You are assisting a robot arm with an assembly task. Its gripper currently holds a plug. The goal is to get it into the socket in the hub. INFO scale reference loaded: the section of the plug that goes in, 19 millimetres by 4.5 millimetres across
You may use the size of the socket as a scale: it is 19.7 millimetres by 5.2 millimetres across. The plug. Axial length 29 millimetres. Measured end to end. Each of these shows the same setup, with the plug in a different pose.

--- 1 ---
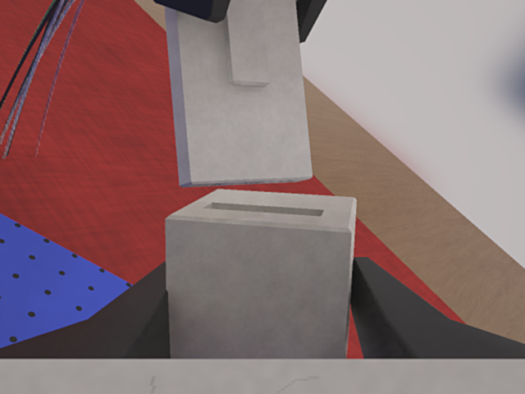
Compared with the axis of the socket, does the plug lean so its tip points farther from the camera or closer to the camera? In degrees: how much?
Closer, 14°
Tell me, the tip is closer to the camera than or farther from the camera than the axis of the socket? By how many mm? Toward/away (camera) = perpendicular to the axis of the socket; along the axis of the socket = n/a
Closer, 11.4 mm
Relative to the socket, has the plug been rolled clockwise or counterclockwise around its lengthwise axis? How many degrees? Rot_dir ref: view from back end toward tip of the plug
Counterclockwise, 41°
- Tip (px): (248, 183)
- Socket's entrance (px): (263, 209)
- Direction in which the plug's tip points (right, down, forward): [0.09, 0.99, -0.05]

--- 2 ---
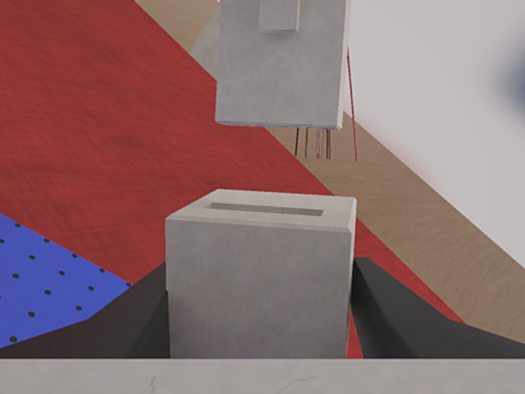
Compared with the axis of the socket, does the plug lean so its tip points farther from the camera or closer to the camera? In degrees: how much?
Closer, 7°
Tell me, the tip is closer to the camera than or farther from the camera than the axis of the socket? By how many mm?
Closer, 4.2 mm
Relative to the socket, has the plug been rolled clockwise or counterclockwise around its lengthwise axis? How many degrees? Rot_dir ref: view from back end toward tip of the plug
Clockwise, 6°
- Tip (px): (277, 126)
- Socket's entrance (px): (263, 209)
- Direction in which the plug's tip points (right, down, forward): [-0.06, 1.00, 0.07]

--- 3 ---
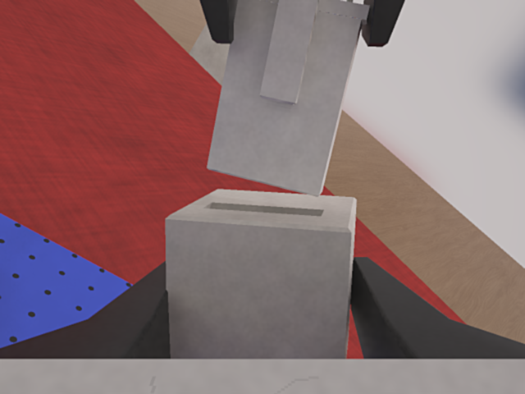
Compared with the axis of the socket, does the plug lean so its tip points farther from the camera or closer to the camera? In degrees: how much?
Farther, 2°
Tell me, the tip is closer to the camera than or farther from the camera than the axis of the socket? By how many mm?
Farther, 0.1 mm
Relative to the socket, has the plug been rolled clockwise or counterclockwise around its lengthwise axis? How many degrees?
Clockwise, 1°
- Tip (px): (264, 181)
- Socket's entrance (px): (263, 209)
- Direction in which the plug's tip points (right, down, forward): [-0.21, 0.95, 0.21]

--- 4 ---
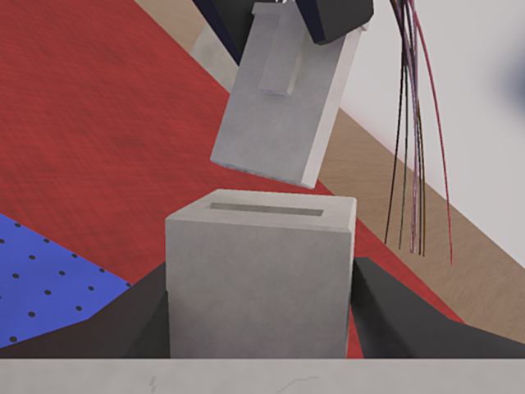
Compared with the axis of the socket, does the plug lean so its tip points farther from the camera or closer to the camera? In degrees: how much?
Closer, 13°
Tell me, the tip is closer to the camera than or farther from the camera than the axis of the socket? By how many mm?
Farther, 1.5 mm
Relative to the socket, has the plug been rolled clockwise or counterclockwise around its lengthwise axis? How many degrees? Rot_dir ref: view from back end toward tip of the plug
Clockwise, 23°
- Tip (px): (259, 174)
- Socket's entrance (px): (263, 209)
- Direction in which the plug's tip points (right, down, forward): [-0.30, 0.95, -0.04]
